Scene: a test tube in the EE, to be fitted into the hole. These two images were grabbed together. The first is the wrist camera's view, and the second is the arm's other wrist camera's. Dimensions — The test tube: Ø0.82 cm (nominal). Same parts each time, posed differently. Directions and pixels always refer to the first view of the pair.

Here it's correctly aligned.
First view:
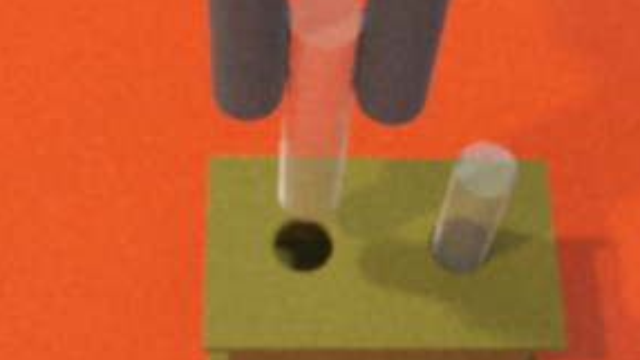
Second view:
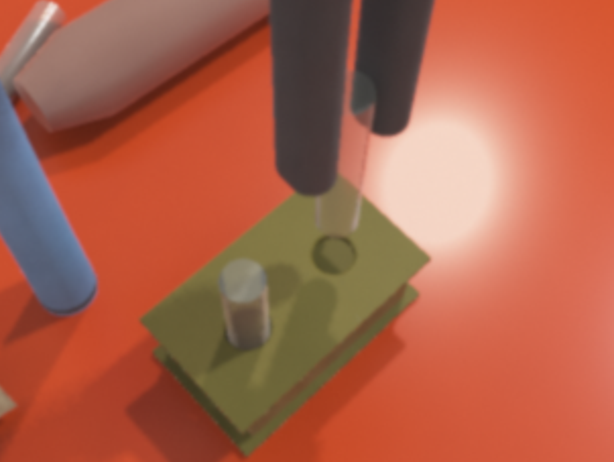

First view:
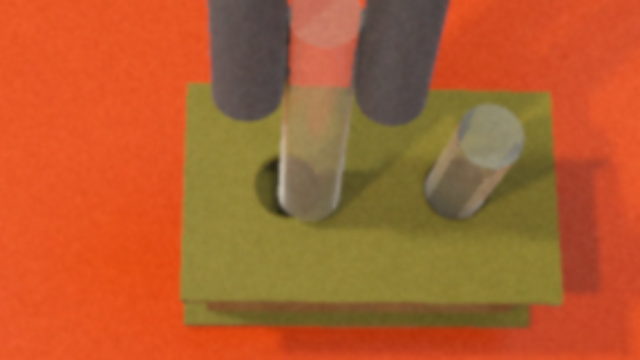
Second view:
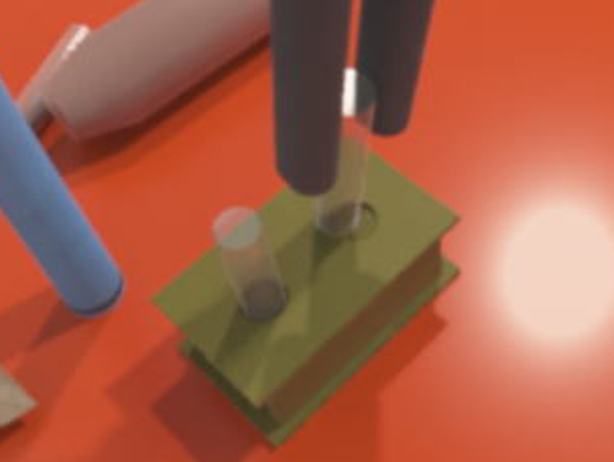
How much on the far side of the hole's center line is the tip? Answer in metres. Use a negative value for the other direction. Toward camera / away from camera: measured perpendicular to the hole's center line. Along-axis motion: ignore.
-0.0013
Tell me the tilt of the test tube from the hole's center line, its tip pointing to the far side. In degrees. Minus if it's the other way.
-11

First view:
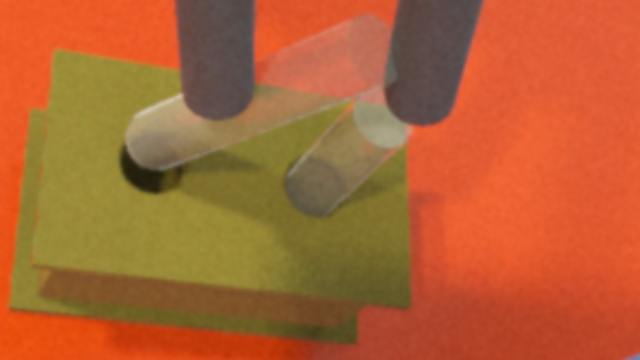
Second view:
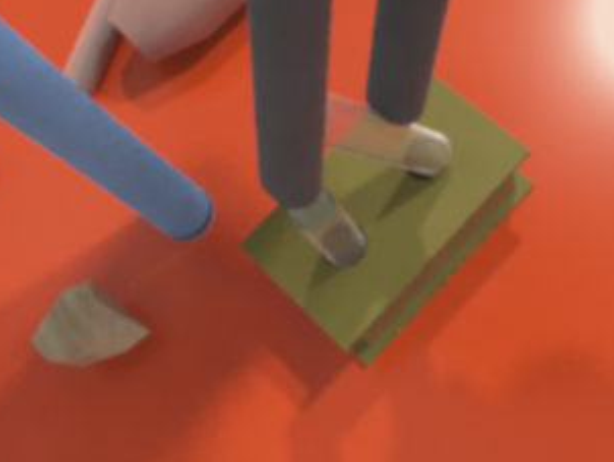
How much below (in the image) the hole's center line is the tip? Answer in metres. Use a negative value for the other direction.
-0.0017
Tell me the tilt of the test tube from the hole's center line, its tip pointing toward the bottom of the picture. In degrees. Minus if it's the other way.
-5
